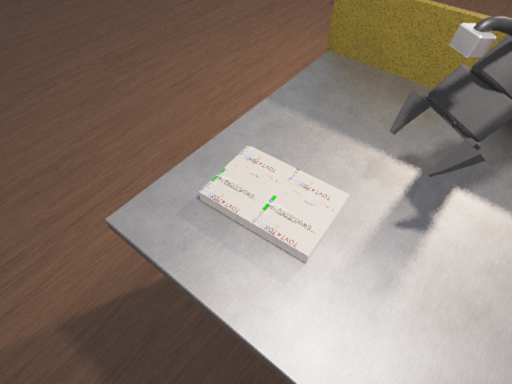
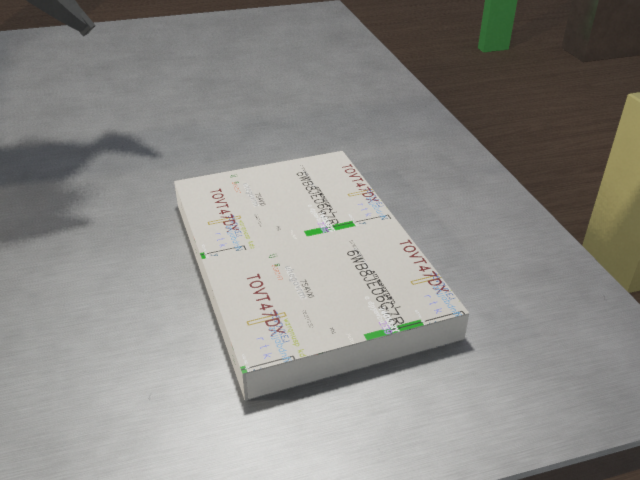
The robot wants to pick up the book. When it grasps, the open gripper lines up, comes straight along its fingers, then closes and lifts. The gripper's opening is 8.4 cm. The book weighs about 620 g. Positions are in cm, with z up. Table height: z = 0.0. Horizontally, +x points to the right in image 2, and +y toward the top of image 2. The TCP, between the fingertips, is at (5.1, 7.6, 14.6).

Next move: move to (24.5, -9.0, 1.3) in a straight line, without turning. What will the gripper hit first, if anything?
The book
